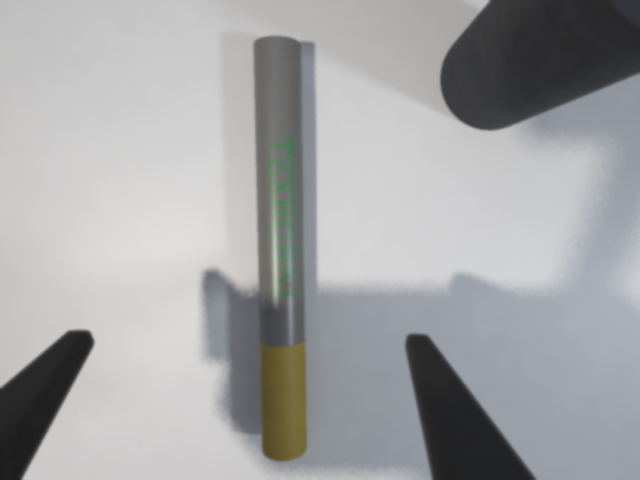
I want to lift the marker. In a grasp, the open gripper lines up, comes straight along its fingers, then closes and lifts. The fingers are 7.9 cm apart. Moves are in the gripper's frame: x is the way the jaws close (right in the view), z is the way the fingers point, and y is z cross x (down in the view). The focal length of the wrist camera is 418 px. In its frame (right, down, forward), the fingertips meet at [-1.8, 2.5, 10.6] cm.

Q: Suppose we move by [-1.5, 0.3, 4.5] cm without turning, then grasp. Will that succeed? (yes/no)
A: yes

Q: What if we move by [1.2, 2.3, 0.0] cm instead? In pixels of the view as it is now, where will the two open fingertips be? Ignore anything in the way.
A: [159, 393] and [436, 396]

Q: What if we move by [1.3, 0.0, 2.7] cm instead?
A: [173, 271] and [432, 274]

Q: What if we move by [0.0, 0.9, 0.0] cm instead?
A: [103, 361] and [401, 364]

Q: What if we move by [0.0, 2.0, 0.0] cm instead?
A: [113, 385] and [396, 388]

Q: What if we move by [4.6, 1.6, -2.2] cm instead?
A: [271, 457] and [608, 460]
